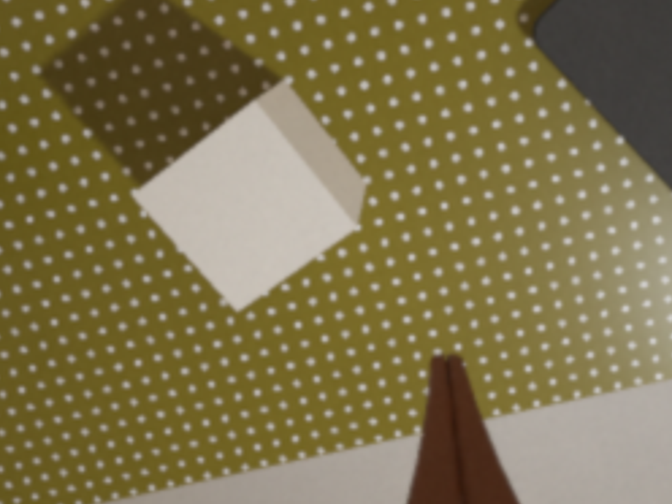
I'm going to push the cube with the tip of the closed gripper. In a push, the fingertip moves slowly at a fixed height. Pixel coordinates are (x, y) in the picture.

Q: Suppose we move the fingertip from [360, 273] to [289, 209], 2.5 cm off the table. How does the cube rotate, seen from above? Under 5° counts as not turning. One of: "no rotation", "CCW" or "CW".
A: no rotation
